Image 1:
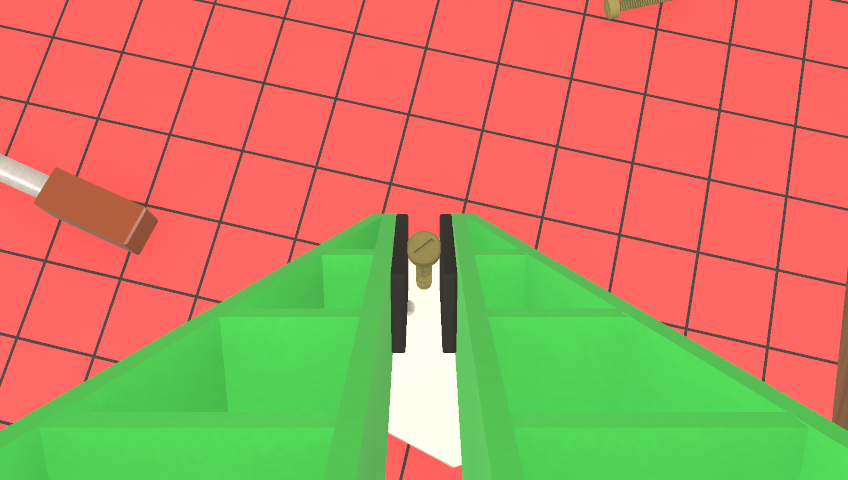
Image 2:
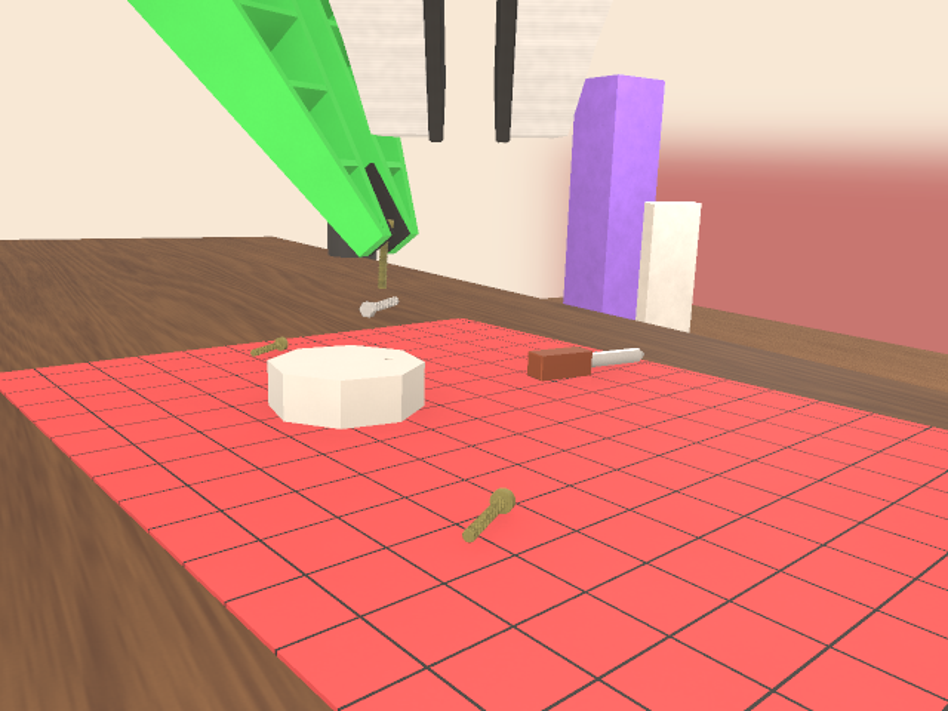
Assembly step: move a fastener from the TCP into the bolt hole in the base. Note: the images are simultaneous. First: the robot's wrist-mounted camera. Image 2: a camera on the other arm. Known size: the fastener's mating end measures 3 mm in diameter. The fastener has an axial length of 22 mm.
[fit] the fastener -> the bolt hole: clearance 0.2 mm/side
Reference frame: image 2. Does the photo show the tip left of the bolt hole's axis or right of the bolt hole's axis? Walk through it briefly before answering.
Tip at (382, 287), bolt hole at (389, 358)
Gap along the axis ≈ 24.5 mm
Pushed straight in, it lands at (381, 360)
Its miss has a component of 7.5 px left
Scale that way ≈ 2.99 px/mm
Offset = 7.5 / 2.99 = 2.5 mm
Answer: Left
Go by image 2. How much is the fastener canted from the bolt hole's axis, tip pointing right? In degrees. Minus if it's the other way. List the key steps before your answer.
Tip at (382, 287)
10 mm back along its center line: (383, 257)
If it were straight, that would be at (382, 257)
The difference has a component of 1.0 px right
At about 3.1 px/mm, that's 1.0 / 3.1 = 0.3 mm
Its top leans asin(0.3 / 10) = 2° that way, so its tip points left
Answer: -2
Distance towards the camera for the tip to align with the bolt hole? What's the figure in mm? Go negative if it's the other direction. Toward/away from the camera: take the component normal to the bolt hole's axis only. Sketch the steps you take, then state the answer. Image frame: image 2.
Tip at (382, 287), bolt hole at (389, 358)
Gap along the axis ≈ 24.5 mm
Pushed straight in, it lands at (381, 360)
Its miss has a component of 1.9 px closer to the camera
Scale that way ≈ 0.67 px/mm
Offset = 1.9 / 0.67 = 2.8 mm
Answer: -2.8
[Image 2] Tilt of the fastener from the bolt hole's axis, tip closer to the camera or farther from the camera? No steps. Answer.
Farther
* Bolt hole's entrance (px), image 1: (406, 307)
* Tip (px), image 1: (423, 282)
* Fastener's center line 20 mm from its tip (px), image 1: (423, 250)
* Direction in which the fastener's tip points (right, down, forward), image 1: [0.00, 0.31, 0.95]
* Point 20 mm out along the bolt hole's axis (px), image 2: (389, 300)
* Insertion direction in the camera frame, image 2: [-0.03, 0.98, 0.22]
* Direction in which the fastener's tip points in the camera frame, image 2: [-0.07, 0.97, 0.25]
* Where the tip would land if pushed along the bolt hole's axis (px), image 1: (424, 307)
